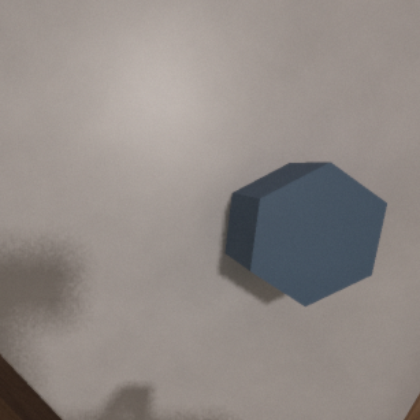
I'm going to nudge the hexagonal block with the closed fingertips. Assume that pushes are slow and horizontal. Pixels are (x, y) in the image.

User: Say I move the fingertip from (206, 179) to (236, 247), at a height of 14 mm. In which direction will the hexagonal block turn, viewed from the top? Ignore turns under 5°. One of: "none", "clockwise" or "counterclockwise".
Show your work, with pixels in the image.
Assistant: In the image, it goes mostly down.
The center of mass is at (296, 231). Projected to the push's height, it's at (291, 229).
The push's line passes left of the center of mass.
Pushing down, left of the center of mass, turns it counterclockwise.
Answer: counterclockwise
